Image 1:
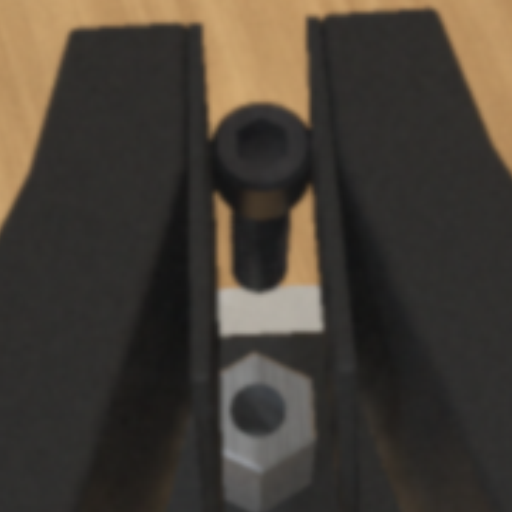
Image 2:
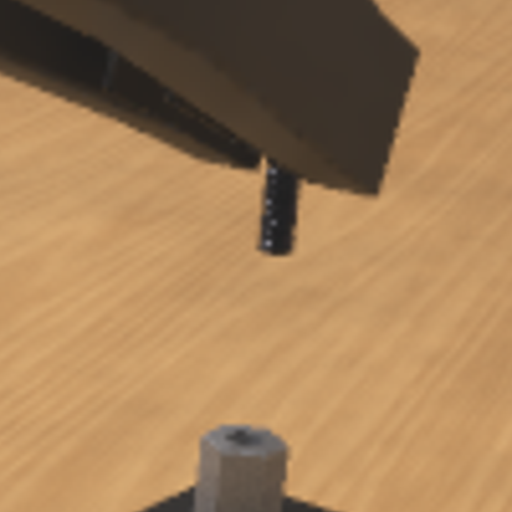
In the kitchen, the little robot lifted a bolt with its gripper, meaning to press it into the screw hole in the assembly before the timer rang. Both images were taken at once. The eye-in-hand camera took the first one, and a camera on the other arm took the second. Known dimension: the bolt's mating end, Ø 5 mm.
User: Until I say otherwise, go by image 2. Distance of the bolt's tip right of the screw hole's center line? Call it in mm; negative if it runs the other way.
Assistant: 1
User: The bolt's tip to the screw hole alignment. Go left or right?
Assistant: Left
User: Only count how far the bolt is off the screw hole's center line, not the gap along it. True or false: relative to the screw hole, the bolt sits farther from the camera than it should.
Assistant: True
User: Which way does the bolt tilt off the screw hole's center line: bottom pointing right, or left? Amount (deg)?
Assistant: Right, 1°
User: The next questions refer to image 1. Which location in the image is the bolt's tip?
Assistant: (259, 268)
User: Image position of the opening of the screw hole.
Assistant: (257, 410)
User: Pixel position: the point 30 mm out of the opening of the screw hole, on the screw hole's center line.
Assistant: (264, 269)
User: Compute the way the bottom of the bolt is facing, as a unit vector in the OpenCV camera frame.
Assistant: [-0.03, 0.55, 0.83]
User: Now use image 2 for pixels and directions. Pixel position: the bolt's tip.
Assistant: (275, 250)
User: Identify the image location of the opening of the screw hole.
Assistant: (245, 438)
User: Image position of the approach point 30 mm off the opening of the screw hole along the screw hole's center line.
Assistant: (271, 221)
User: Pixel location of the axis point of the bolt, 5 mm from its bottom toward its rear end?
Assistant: (279, 213)
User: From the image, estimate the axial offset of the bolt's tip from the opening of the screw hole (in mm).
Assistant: 26 mm
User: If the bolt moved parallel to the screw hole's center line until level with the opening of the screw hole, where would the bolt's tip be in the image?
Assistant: (253, 433)
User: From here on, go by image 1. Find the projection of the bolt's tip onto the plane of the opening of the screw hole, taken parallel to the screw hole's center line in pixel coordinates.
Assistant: (254, 387)
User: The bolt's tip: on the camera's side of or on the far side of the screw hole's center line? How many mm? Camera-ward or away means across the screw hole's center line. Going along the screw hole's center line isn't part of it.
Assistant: Far side, 2 mm
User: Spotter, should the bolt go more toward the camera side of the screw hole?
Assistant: Yes
